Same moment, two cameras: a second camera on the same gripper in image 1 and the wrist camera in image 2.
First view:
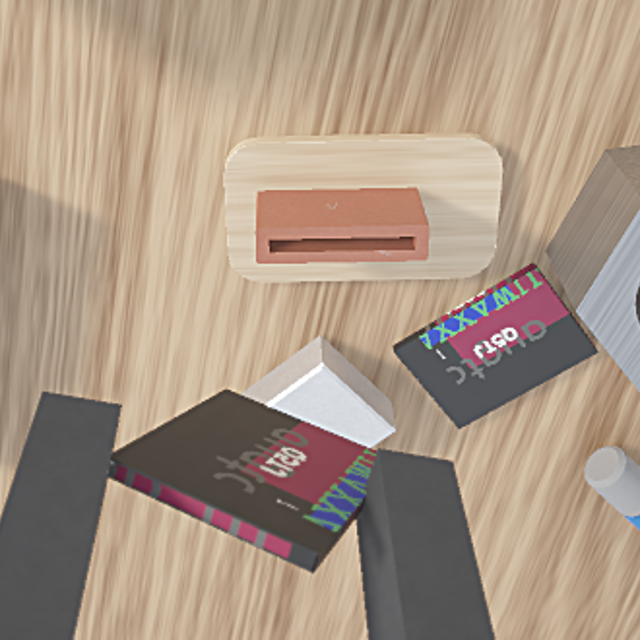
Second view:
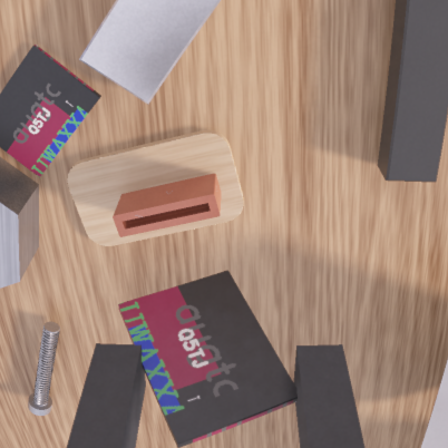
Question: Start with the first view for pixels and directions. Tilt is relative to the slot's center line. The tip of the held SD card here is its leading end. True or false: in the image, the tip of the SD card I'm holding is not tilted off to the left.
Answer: True
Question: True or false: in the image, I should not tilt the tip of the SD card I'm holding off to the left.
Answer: False
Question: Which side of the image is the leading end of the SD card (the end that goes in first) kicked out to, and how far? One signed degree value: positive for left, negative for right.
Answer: -18°
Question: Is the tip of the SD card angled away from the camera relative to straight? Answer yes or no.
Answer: yes
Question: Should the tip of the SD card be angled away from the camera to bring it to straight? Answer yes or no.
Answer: no
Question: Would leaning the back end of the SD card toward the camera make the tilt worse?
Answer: Yes
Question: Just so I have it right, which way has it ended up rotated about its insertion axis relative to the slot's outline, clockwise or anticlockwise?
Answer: Clockwise
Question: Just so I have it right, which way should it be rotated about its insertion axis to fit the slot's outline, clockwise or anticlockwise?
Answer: Anticlockwise
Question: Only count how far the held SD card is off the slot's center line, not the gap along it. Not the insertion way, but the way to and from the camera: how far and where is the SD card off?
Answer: 2.9 mm too far from the camera
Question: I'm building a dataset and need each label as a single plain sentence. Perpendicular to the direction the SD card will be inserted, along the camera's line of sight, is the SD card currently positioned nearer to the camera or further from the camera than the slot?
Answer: It is positioned further from the camera.
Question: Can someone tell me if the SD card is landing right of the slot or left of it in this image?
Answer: It's landing left of it.
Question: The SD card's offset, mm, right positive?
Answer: -7.6 mm
